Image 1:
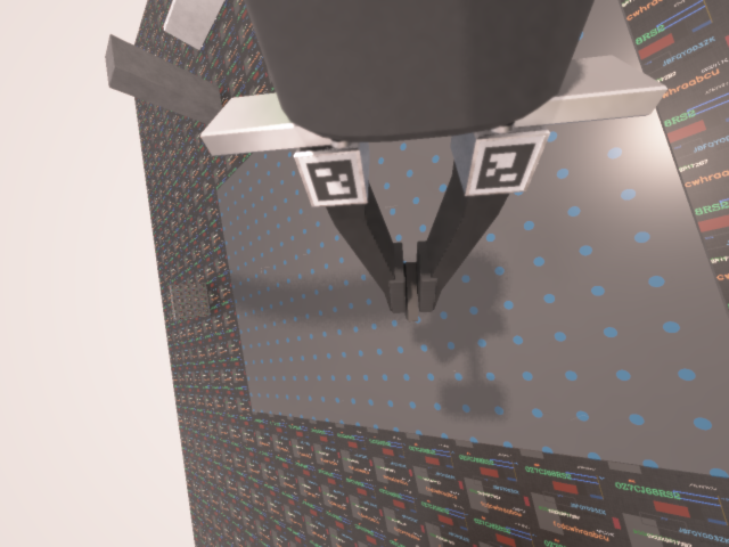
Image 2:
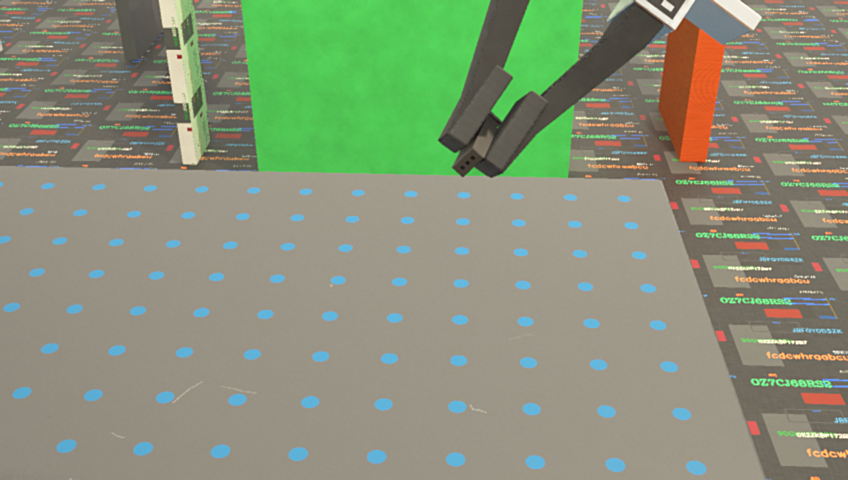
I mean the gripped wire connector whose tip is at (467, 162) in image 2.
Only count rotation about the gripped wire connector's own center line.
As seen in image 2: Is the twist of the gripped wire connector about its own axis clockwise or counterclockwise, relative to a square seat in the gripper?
Clockwise
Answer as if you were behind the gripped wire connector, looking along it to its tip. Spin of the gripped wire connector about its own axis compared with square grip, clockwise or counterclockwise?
Counterclockwise
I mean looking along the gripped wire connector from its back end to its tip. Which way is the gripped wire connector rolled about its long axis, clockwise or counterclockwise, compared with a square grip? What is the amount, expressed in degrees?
Counterclockwise, 8 degrees
